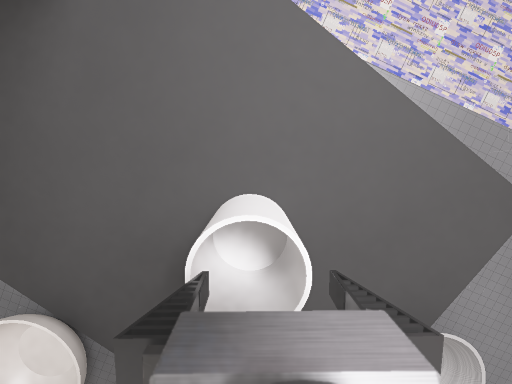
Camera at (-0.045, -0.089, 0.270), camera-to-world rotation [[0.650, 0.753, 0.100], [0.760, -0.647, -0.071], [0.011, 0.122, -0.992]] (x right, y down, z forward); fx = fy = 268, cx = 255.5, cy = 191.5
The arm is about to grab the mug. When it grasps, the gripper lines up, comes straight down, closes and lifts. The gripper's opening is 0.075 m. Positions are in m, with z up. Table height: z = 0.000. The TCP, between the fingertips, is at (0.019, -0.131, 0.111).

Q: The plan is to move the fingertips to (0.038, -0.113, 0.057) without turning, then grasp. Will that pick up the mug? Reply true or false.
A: true

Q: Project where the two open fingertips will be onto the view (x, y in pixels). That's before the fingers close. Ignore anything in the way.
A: (251, 255) and (342, 255)

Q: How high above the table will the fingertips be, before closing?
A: 0.057 m

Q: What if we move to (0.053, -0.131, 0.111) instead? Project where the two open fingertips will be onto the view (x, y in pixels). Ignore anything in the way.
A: (244, 320) and (361, 319)

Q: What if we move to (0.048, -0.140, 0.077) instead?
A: (233, 297) and (331, 296)

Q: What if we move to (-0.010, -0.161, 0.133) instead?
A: (124, 297) and (263, 296)

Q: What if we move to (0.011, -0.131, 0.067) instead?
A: (211, 249) and (306, 249)
